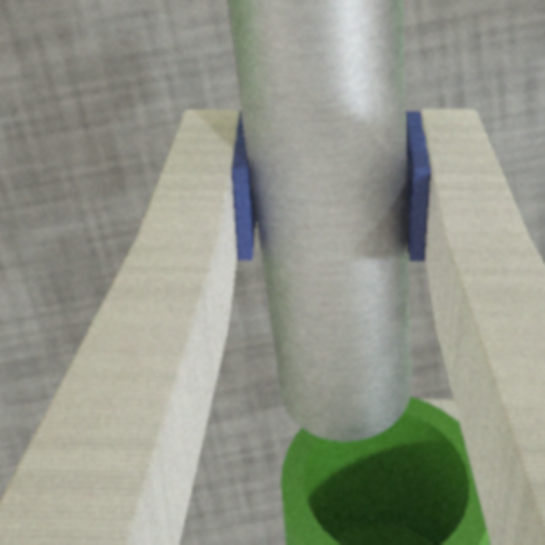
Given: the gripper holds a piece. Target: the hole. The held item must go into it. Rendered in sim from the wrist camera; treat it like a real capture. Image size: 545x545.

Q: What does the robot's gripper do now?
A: Tilt the piece's back end 3° further from the camera, pivoting on its tip. Shift the piece 0.65 cm to the right and 0.96 cm nearer to the camera. Then guide it straight in.

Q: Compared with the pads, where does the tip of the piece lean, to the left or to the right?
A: Right

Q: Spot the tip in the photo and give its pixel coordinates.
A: (345, 381)

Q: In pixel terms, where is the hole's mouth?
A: (385, 478)

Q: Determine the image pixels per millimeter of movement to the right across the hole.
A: 6.0

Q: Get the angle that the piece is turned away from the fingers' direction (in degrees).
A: 88

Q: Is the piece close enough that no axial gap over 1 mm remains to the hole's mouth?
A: No

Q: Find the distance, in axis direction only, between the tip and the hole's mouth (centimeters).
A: 1.17

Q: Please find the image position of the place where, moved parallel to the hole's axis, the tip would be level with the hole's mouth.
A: (346, 428)

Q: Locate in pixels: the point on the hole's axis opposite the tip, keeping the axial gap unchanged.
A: (385, 430)
